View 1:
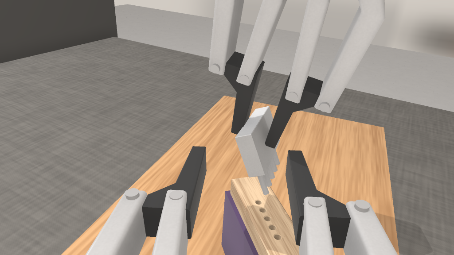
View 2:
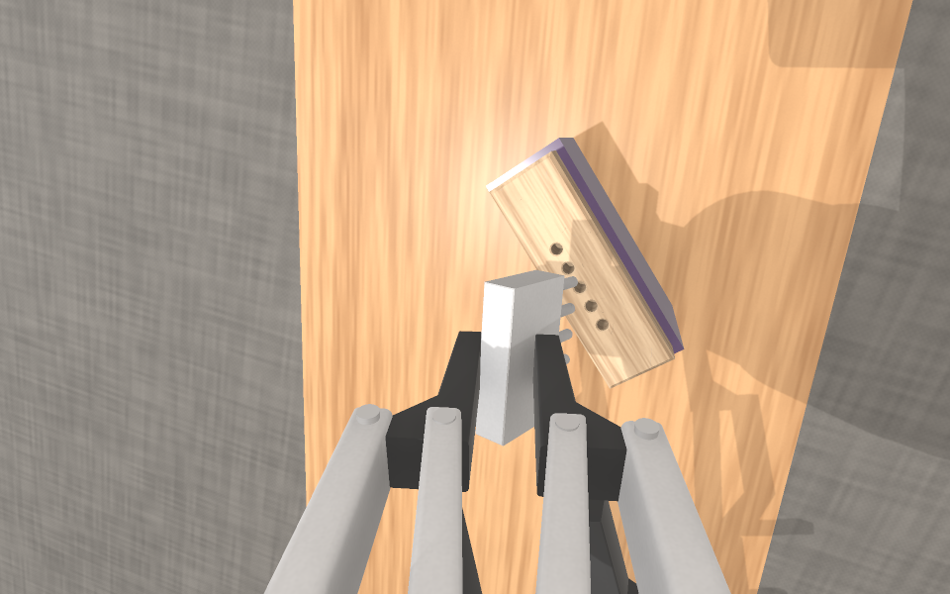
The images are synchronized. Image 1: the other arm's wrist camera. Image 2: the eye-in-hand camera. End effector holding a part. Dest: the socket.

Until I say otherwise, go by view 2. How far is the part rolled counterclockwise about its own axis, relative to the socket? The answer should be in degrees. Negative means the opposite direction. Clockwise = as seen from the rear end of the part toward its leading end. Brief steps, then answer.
Across its leading end, its midline runs from (562, 388) to (573, 276)
Matched to the socket, that would run from (593, 388) to (543, 281)
So it's rolled about 35° clockwise
Answer: -35
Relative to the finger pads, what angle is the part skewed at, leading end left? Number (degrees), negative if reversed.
-35
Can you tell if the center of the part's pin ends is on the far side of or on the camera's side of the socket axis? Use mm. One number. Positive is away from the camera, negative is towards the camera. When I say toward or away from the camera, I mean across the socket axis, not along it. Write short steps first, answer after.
View 2: leading end at (567, 333), socket at (579, 287)
View 1: leading end at (272, 177), socket at (267, 218)
Let g be the gap along the axis, d the offset away from view 2's camera, and s the offset to the right in view 2
s ≈ 0.5 mm
In view 2 it looks 14.2 mm out along the axis: 0.26 g + 0.97 d = 14.2
In view 1 it looks 23.2 mm out along the axis: 0.73 g - 0.65 d - 0.2 s = 23.2
Solving: g = 36.3 mm, d = 4.9 mm
Answer: 4.9
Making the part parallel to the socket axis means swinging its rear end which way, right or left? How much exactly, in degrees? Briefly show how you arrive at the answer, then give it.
Leading end at (567, 333)
30 mm back along its center line: (510, 358)
If it were straight, that would be at (556, 373)
The difference has a component of 49.0 px left
At about 3.98 px/mm, that's 49.0 / 3.98 = 12.3 mm
Its rear end leans asin(12.3 / 30) = 24° that way, so its leading end points right
Answer: right, 24 deg
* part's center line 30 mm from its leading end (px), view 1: (257, 131)
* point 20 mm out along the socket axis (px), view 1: (271, 194)
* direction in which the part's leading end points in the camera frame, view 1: [0.32, 0.90, 0.30]
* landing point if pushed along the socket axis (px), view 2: (577, 300)
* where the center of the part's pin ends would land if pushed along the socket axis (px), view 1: (265, 223)
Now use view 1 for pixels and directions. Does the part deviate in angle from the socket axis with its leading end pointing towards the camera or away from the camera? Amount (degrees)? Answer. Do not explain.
towards, 5 deg
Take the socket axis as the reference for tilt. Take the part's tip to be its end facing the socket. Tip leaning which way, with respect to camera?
Toward the camera.
